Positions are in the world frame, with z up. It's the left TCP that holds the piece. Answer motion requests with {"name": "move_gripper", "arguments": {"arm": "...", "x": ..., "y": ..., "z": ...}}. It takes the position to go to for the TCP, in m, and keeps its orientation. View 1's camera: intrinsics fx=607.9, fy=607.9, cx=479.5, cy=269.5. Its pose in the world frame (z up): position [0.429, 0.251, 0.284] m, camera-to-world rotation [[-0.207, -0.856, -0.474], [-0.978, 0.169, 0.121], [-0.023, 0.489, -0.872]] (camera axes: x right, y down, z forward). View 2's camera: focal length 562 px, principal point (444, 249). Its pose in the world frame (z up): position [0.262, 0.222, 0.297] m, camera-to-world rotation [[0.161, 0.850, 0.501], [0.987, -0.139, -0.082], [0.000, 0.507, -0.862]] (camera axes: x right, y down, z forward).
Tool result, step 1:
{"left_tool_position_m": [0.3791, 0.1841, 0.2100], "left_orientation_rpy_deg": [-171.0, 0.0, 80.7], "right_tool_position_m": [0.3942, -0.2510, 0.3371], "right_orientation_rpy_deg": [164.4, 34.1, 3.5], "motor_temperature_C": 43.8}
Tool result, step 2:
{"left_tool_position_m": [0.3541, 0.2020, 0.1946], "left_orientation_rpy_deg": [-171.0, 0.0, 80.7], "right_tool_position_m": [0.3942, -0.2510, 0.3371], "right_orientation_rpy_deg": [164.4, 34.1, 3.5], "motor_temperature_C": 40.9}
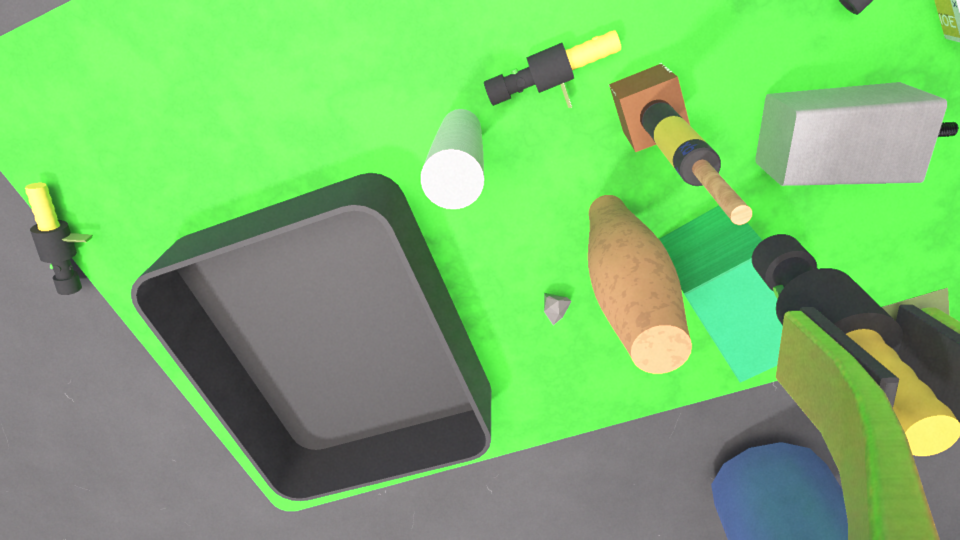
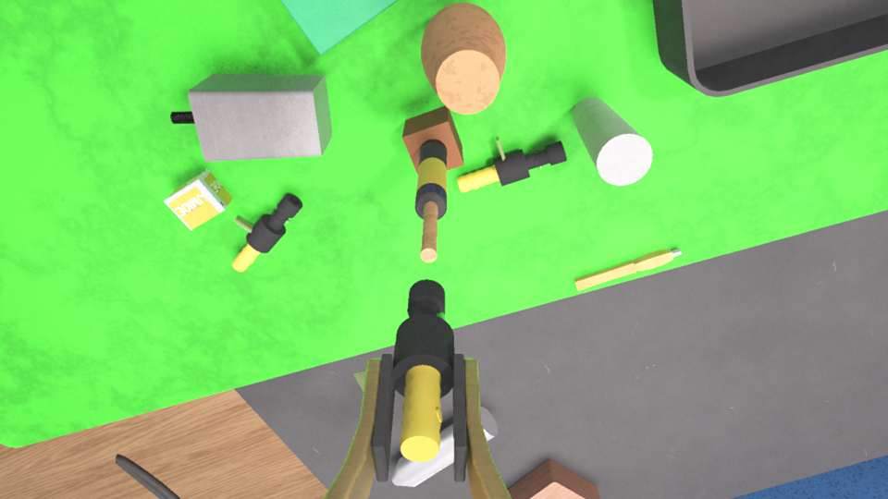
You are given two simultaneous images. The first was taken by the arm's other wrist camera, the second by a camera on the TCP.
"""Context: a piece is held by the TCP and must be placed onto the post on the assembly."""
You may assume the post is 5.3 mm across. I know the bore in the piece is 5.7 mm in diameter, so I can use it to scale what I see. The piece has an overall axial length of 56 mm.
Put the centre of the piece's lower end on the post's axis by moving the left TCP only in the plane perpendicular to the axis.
{"name": "move_gripper", "arguments": {"arm": "left", "x": 0.3541, "y": 0.2020, "z": 0.1946}}
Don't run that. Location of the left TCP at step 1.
[0.3791, 0.1841, 0.2100]
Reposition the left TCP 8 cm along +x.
{"name": "move_gripper", "arguments": {"arm": "left", "x": 0.4341, "y": 0.2020, "z": 0.1946}}
